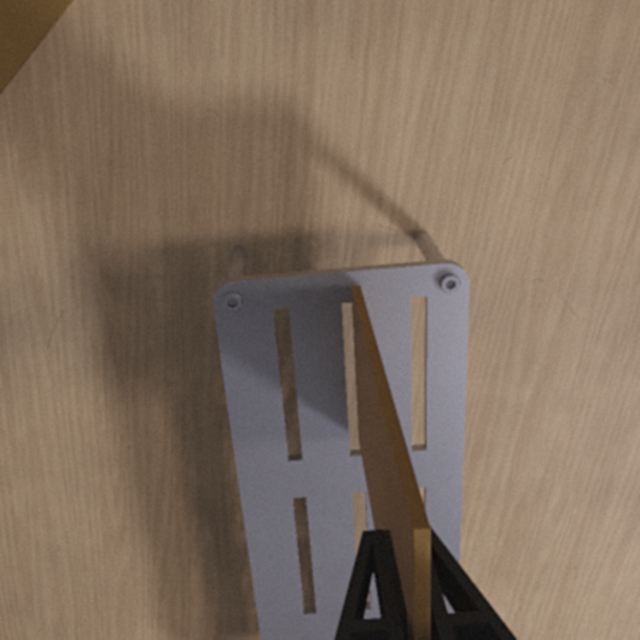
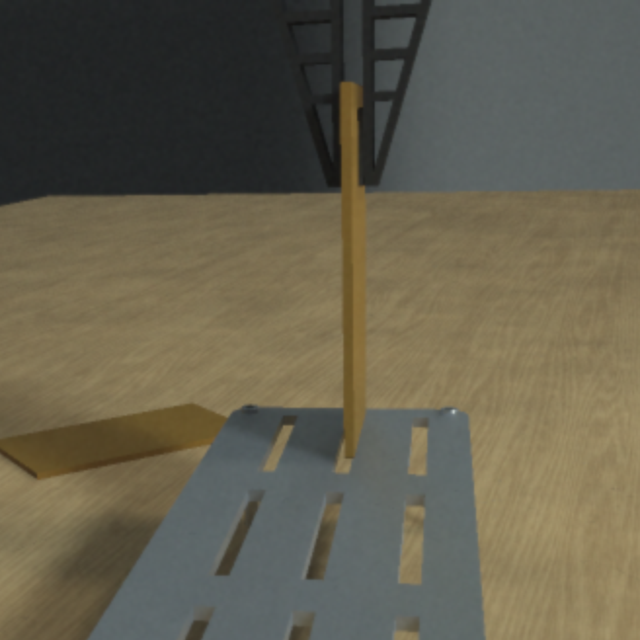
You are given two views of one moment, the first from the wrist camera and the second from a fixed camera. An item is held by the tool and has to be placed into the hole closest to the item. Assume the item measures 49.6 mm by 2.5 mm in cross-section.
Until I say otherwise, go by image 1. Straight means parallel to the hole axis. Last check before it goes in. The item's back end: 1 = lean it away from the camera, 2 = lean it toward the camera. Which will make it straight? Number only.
1

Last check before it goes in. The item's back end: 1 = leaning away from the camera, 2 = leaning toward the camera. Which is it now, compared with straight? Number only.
2

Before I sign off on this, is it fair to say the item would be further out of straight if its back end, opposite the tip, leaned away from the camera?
No

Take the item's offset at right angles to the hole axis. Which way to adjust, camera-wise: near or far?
Far.

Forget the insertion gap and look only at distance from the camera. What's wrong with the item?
Too close to the camera.

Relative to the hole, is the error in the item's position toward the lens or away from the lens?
Toward the lens

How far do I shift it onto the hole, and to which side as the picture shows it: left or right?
2.6 mm to the left

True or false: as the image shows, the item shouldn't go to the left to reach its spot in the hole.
False

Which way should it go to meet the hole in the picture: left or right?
Left
